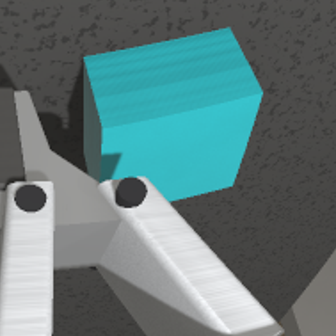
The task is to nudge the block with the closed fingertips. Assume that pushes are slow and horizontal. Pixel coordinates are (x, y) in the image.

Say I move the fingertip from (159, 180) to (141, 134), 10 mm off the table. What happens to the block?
It slides, and turns clockwise by about 15° (seen from above).
